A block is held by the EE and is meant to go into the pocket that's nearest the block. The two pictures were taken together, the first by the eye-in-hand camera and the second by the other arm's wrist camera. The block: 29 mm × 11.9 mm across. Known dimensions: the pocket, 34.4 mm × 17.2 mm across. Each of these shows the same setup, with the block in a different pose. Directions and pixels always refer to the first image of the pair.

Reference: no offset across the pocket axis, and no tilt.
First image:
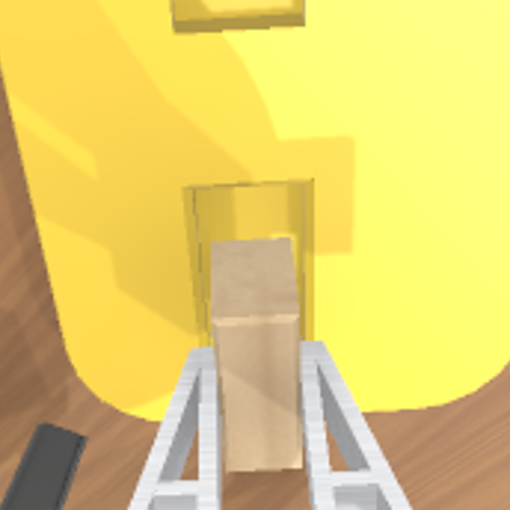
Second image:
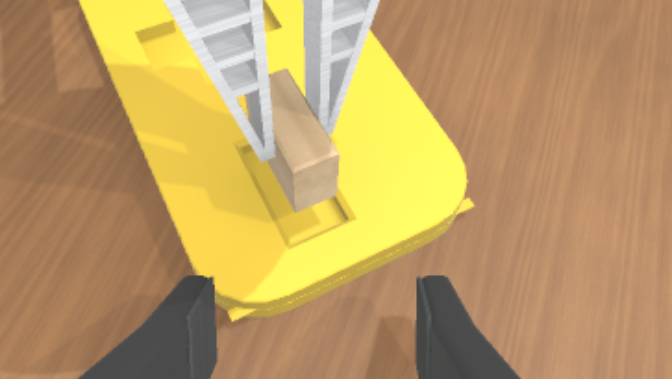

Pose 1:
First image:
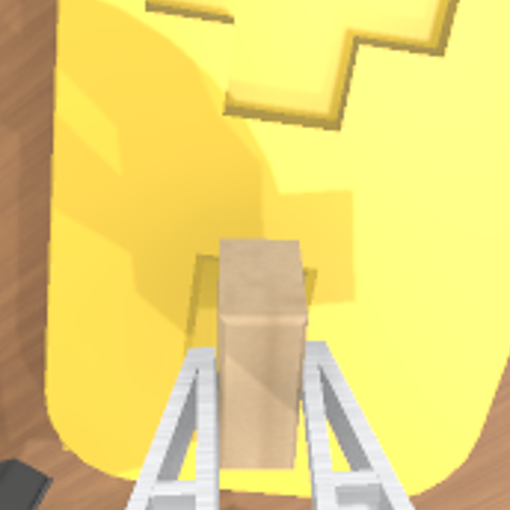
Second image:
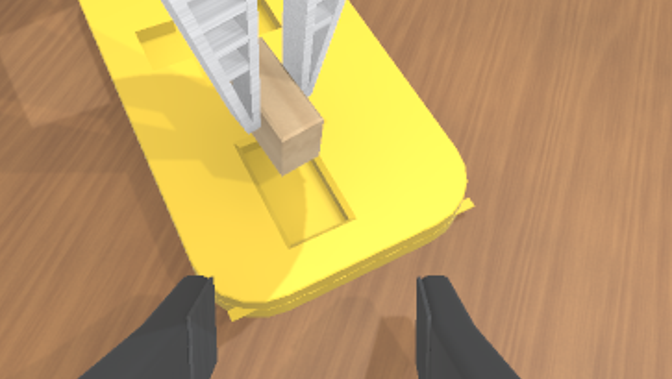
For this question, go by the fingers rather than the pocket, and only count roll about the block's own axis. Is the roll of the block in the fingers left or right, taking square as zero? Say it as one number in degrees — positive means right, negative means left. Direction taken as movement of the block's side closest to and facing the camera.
5

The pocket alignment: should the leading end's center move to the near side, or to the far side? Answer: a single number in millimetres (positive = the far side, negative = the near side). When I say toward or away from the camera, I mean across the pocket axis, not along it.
13
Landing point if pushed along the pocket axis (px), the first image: [252, 291]
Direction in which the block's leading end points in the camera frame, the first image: [-0.03, -0.68, 0.73]

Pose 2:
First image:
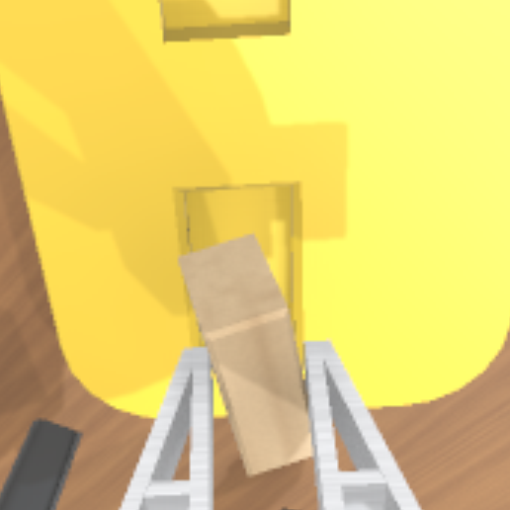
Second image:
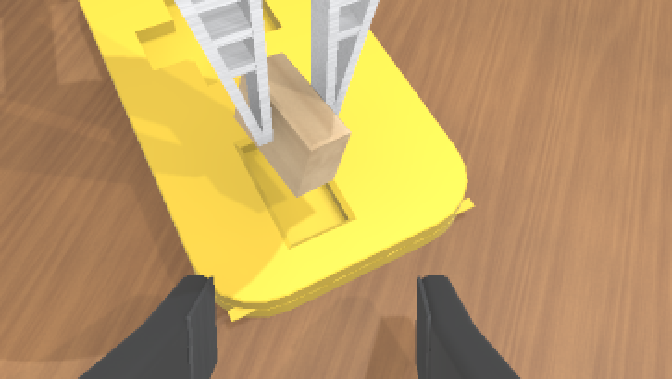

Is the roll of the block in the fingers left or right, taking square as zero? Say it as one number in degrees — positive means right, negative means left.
-9

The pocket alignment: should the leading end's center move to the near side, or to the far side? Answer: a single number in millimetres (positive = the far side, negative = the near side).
2
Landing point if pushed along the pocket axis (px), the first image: [234, 274]
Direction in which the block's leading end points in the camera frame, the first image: [-0.23, -0.67, 0.71]

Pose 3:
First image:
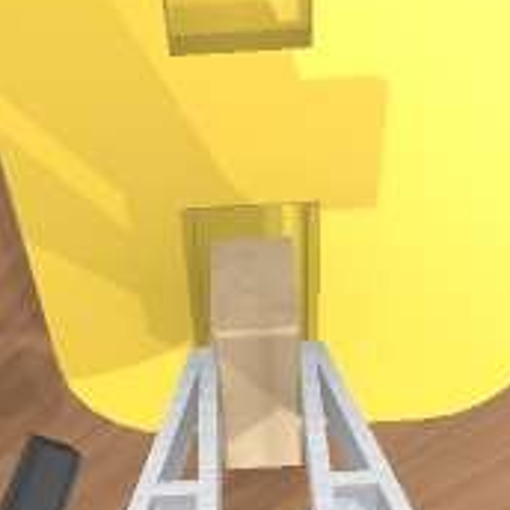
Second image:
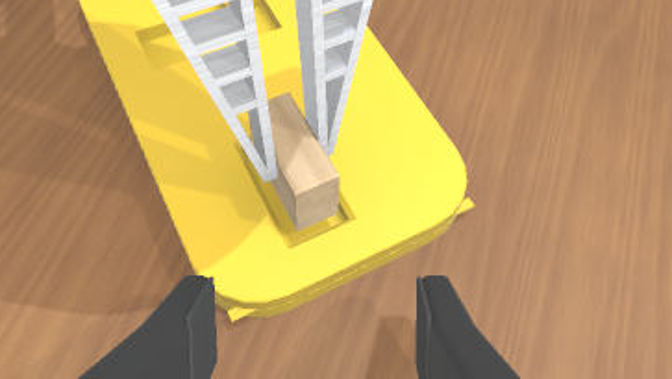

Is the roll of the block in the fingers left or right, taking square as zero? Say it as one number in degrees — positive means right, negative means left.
0

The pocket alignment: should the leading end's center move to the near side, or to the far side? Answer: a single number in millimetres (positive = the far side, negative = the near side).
-1
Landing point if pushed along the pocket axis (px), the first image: [255, 309]
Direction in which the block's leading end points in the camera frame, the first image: [-0.03, -0.75, 0.66]

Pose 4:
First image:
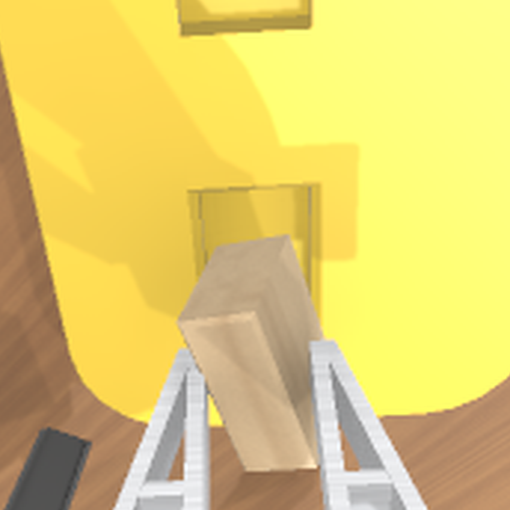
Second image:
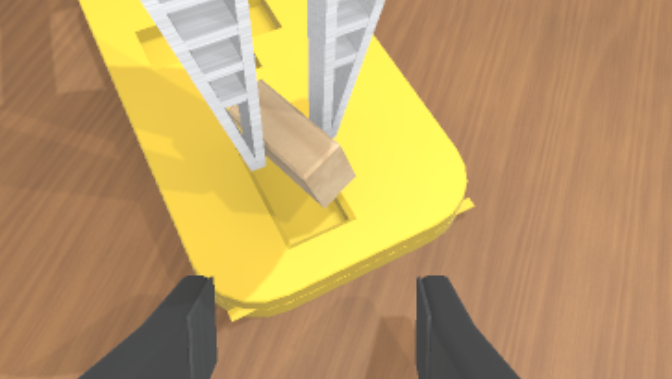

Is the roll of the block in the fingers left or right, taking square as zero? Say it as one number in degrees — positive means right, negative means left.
-17
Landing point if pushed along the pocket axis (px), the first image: [280, 289]
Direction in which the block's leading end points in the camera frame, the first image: [0.26, -0.68, 0.69]
